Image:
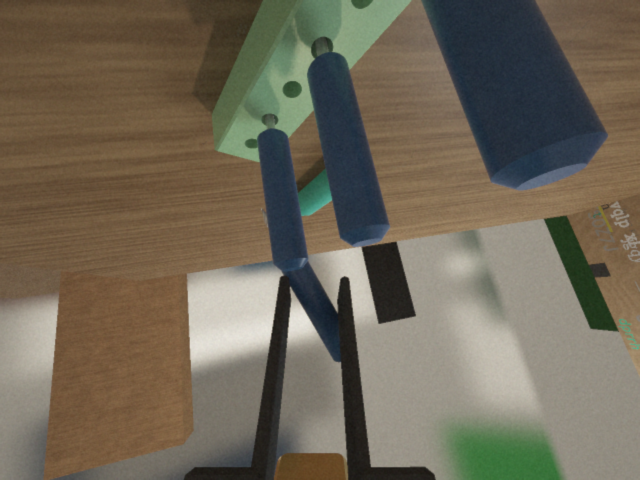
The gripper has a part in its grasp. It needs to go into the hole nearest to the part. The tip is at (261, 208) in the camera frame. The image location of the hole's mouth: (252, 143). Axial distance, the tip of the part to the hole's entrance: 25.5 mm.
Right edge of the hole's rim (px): (260, 143)
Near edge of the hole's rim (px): (251, 138)
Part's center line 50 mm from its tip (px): (332, 331)
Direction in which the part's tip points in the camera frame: [-0.48, -0.87, -0.13]
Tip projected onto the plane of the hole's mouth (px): (253, 142)
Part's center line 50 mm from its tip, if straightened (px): (282, 372)
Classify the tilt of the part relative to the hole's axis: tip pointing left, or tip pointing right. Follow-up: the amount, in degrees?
Left, 22.7°
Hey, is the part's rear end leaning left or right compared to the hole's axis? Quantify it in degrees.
Right, 22.7°
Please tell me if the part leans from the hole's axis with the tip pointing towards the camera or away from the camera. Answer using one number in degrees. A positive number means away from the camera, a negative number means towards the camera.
-16.0
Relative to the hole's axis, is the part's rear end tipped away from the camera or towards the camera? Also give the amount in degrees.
Away, 16.0°
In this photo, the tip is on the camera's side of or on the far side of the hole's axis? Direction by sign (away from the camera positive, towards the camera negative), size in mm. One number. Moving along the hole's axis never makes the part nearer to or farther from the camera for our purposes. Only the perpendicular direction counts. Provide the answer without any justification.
-1
